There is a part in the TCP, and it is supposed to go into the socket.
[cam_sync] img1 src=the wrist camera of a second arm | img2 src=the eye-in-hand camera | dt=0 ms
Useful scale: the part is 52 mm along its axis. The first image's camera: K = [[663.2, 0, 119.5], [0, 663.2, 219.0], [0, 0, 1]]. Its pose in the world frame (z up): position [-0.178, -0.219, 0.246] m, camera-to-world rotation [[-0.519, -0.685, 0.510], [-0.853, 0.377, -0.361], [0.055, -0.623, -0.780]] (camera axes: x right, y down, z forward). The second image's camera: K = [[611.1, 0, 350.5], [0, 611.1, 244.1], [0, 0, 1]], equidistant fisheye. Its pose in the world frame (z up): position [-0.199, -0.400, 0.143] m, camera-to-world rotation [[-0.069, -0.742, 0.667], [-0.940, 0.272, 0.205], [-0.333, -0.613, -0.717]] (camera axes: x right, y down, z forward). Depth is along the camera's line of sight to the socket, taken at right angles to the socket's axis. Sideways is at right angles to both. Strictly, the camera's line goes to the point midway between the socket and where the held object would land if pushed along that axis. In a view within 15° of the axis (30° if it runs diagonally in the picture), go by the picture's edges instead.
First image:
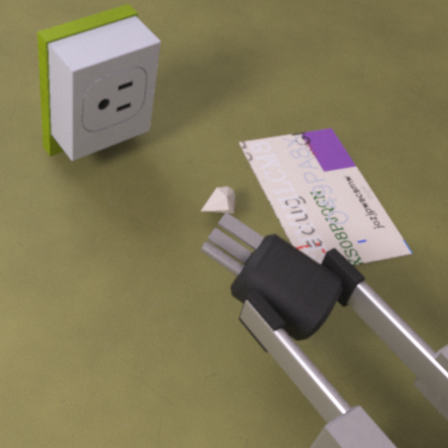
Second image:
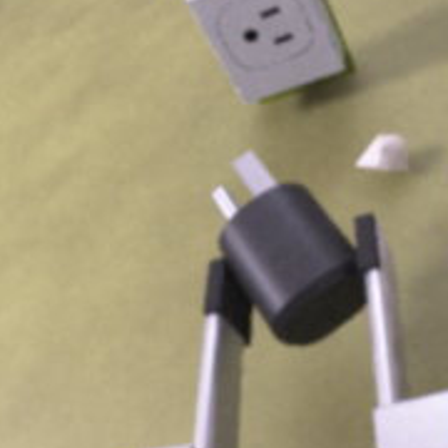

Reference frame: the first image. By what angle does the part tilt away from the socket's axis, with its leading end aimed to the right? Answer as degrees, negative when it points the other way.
-15

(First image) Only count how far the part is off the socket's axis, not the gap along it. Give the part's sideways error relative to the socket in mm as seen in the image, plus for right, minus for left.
-6.4 mm

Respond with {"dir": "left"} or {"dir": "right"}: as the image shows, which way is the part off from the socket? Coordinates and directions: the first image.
{"dir": "left"}

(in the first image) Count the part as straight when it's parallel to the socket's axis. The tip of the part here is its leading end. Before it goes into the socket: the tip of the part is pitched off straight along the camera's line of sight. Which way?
Toward the lens

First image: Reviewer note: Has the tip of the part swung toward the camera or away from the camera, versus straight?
The tip has swung 25° toward the camera.

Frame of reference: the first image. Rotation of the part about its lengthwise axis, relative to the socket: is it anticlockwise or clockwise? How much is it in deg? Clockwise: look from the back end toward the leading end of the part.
0°
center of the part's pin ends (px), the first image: (210, 234)
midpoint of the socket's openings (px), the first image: (114, 100)
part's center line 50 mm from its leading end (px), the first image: (319, 310)
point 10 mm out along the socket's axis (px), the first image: (126, 113)
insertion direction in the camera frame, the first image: [-0.52, -0.69, 0.51]
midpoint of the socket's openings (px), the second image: (264, 30)
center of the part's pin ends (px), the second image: (236, 180)
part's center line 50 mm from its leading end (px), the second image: (326, 307)
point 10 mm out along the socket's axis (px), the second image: (263, 42)
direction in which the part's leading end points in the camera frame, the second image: [-0.54, -0.66, 0.52]
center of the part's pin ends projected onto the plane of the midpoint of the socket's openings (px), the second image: (252, 40)
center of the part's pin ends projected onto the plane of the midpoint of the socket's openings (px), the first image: (102, 107)

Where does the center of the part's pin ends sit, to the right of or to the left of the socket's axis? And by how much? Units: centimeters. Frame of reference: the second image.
left, 0.44 cm
